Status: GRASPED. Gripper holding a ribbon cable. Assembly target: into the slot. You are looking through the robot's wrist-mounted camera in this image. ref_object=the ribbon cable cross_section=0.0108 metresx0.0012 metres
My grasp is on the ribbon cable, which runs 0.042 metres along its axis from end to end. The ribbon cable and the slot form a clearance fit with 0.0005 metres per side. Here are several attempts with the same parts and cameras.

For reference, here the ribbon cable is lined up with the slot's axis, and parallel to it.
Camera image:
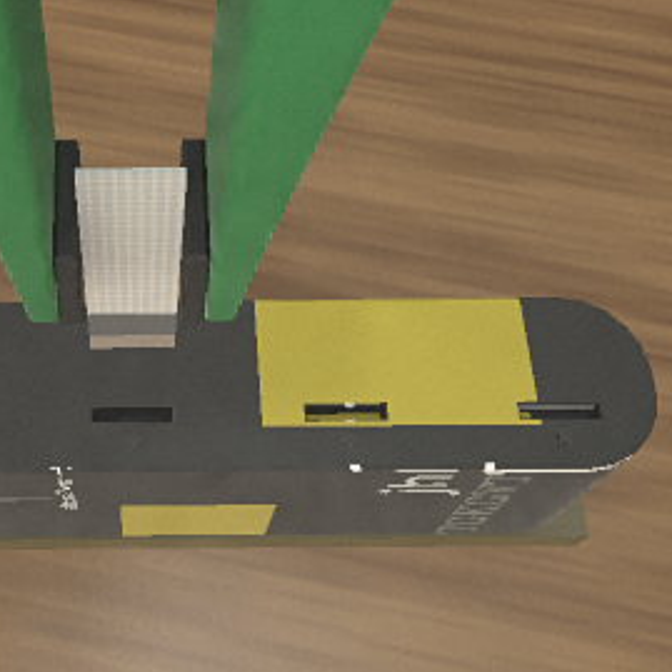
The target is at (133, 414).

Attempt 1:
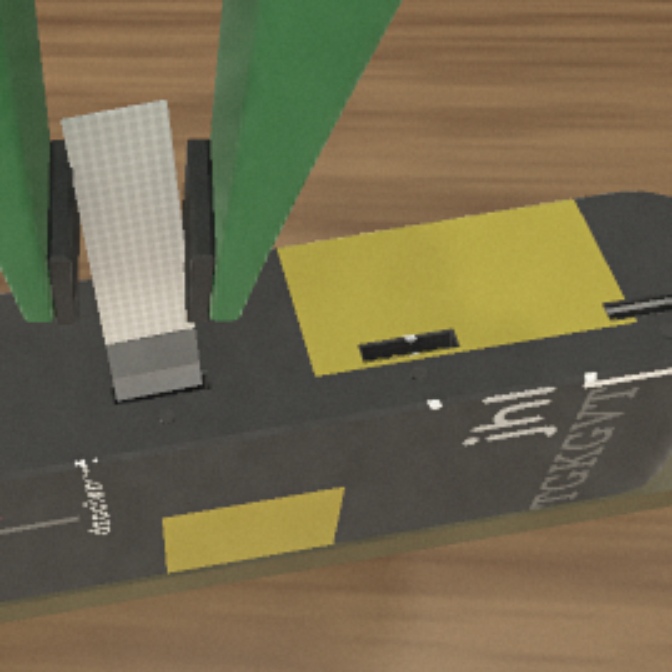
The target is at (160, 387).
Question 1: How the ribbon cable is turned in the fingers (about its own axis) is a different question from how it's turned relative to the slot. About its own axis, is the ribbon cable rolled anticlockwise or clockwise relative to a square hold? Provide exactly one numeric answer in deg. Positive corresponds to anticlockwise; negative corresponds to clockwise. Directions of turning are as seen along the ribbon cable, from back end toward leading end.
8
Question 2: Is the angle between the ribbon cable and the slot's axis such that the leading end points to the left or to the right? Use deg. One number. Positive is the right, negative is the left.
3
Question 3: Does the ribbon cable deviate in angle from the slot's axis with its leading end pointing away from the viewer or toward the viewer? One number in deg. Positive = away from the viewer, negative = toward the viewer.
-11
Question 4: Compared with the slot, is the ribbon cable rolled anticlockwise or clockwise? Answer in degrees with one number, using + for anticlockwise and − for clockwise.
0
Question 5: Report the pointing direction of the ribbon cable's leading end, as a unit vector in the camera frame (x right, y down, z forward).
[0.13, 0.73, 0.67]

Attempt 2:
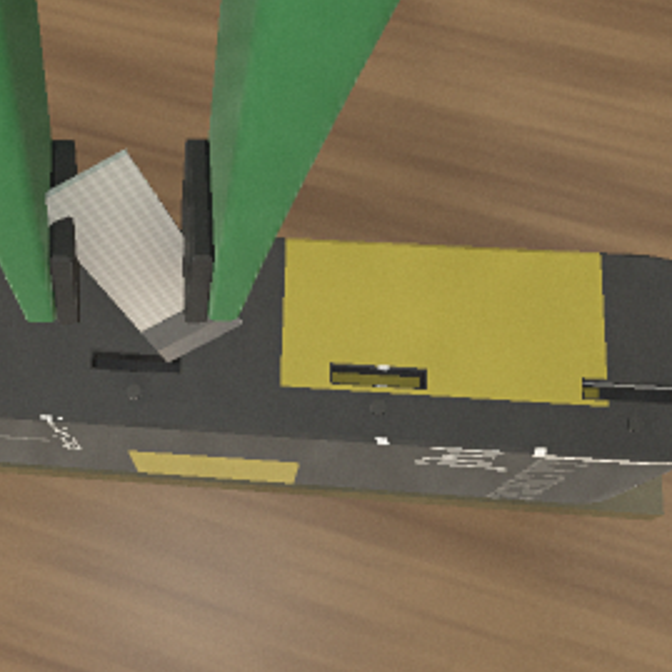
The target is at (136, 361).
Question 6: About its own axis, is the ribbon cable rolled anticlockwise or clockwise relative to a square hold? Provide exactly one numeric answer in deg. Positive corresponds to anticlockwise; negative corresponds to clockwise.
21
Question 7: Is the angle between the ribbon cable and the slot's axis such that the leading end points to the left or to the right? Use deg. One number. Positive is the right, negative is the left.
15
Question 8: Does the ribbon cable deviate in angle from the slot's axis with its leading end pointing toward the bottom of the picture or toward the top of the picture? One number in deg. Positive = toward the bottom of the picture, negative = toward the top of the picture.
7
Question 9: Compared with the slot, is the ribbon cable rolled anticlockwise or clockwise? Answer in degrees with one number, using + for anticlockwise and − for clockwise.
28
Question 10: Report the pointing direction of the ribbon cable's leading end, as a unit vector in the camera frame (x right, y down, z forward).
[0.35, 0.43, 0.83]

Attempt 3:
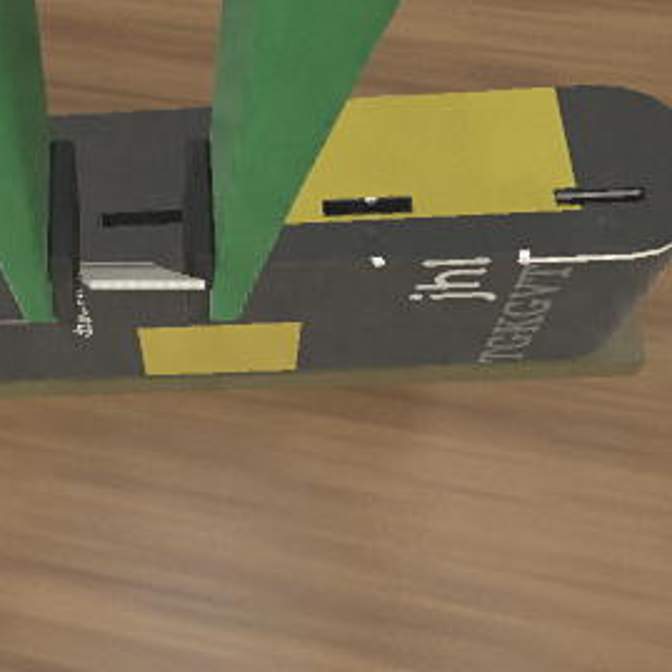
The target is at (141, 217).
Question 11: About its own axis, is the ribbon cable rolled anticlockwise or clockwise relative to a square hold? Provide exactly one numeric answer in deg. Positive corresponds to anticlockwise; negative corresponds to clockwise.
0
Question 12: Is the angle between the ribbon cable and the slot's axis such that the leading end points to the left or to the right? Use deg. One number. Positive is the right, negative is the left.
-6
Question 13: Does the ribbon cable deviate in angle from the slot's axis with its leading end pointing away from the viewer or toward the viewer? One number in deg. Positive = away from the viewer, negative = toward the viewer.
30
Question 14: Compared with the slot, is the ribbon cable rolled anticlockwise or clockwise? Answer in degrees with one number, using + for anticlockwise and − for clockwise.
0
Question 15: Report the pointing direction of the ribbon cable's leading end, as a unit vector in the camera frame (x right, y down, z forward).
[-0.09, -0.03, 1.00]

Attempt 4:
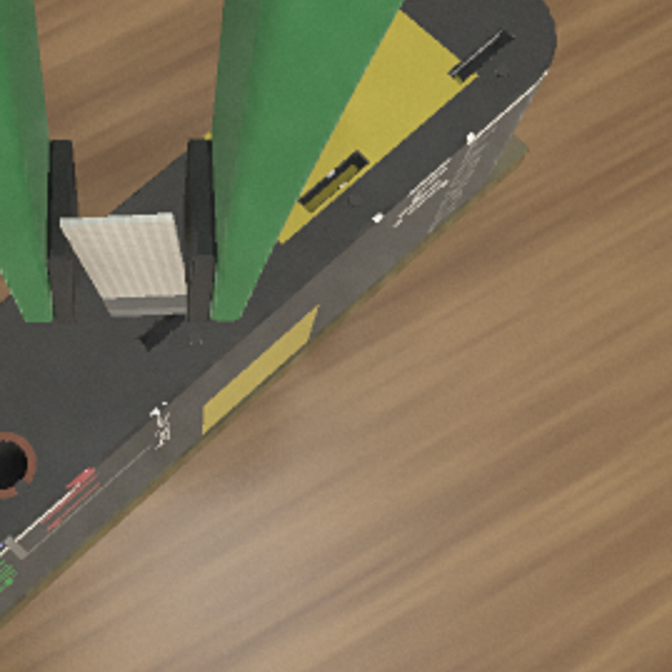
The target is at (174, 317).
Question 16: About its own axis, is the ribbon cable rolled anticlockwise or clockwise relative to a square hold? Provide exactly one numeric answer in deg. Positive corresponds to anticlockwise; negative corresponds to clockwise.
1
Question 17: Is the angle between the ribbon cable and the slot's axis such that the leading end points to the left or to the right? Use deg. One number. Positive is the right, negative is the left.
4
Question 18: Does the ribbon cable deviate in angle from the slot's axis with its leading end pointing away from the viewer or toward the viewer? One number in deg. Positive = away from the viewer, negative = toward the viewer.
7
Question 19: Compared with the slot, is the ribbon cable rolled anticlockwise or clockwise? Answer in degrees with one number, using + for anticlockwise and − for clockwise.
-41
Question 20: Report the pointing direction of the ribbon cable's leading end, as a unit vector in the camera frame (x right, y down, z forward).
[0.12, 0.24, 0.96]
